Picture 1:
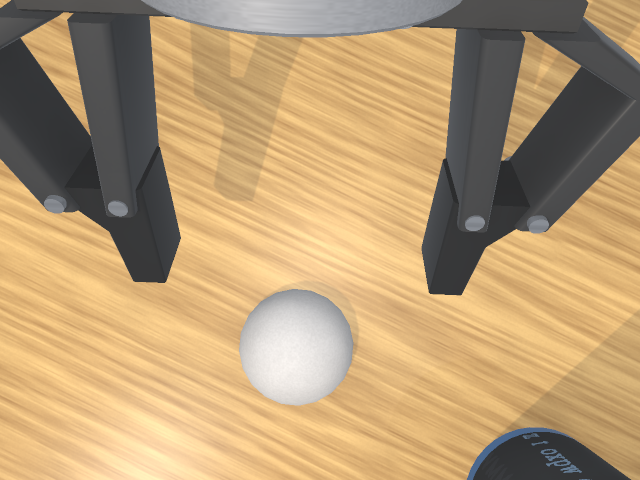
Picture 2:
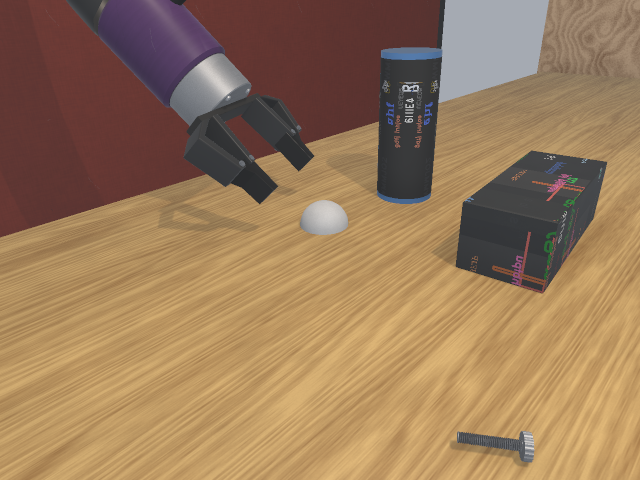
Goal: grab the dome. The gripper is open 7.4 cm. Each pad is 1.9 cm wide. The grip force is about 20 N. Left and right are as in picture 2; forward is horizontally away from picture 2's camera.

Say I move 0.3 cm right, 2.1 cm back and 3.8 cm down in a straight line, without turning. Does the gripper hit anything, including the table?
Yes.
